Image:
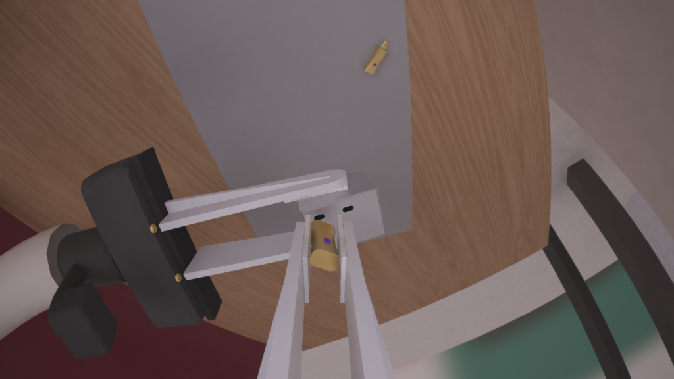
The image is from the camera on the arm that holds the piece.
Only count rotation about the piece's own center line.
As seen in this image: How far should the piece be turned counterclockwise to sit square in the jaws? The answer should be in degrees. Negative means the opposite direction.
+23
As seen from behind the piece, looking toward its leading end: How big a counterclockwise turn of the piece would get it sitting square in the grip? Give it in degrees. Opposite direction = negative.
+23
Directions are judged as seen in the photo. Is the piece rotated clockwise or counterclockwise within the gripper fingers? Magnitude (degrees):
Clockwise, 23°
